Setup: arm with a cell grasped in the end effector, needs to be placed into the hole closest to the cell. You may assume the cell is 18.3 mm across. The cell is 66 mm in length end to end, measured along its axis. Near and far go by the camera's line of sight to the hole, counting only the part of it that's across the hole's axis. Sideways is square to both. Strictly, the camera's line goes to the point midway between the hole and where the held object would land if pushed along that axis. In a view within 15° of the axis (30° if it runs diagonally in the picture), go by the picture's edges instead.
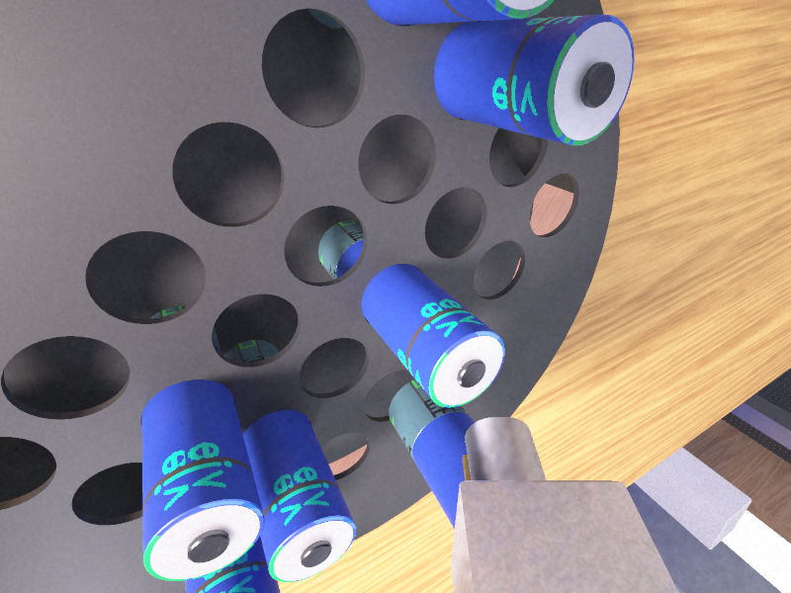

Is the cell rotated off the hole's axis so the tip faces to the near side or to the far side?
far side
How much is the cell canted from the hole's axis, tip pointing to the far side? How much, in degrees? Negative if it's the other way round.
6
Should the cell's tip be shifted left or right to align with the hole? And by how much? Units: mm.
left, 5 mm
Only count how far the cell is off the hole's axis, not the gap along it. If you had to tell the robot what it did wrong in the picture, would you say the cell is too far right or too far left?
I'd say it's too far right.
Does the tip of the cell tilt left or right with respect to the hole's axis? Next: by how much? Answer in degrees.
right, 2°
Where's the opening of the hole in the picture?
[393, 396]
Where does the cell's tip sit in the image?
[417, 402]
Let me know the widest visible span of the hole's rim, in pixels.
65 px
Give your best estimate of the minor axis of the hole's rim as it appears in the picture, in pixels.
41 px
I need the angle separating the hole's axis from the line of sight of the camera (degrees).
51°
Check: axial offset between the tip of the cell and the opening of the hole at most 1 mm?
no
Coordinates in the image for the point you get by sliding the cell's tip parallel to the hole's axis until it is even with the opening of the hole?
[408, 390]
